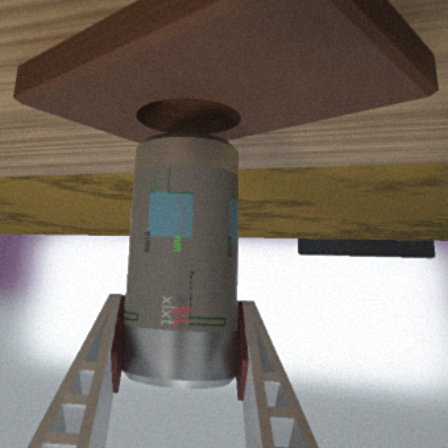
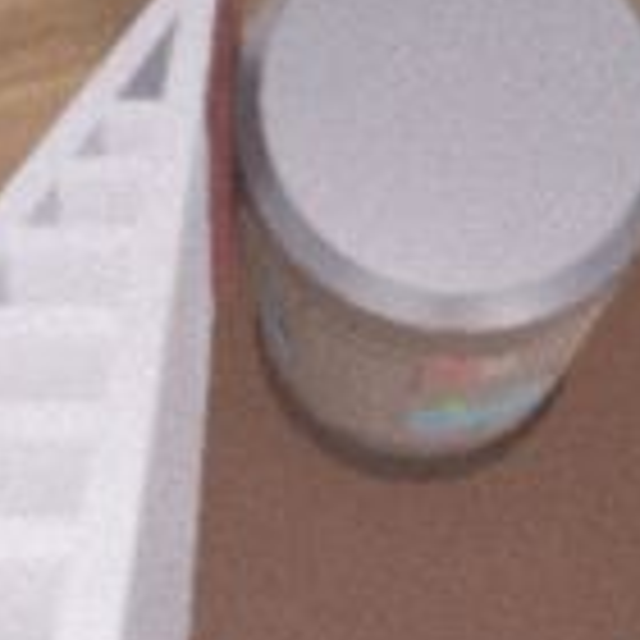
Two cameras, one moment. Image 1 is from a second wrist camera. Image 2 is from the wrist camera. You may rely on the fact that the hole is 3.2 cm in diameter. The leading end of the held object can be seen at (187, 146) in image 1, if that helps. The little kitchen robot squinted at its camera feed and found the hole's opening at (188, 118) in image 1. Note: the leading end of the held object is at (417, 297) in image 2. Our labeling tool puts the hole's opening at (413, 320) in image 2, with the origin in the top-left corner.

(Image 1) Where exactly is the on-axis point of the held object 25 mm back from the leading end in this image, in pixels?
(184, 230)
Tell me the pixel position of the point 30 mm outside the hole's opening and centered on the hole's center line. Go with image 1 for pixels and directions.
(184, 216)
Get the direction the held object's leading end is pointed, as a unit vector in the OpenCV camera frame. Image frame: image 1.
[0.05, -0.95, 0.30]
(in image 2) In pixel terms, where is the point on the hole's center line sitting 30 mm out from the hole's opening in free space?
(428, 250)
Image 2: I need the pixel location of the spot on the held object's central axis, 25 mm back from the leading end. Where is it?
(430, 234)
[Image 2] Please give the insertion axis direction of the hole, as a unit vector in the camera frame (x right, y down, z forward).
[0.00, 0.38, 0.93]
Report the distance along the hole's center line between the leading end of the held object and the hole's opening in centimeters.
0.88 cm
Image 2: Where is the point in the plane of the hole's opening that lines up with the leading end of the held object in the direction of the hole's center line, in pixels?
(413, 315)
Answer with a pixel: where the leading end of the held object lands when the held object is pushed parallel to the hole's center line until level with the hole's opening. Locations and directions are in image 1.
(188, 119)
